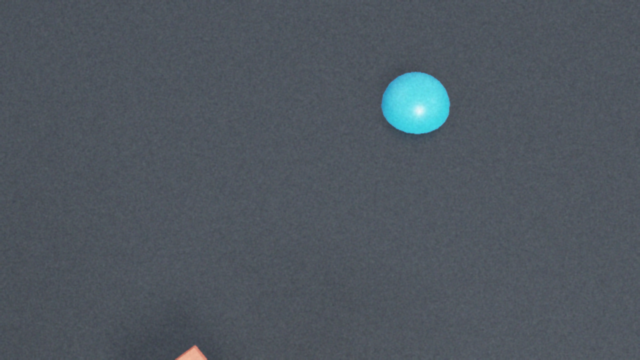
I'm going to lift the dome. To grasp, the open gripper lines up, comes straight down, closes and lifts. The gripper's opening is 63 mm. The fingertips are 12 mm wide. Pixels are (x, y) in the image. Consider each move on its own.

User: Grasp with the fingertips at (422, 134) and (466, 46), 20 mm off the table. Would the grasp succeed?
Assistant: No.

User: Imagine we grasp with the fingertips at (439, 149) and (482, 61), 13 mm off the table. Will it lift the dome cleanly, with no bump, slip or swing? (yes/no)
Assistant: no
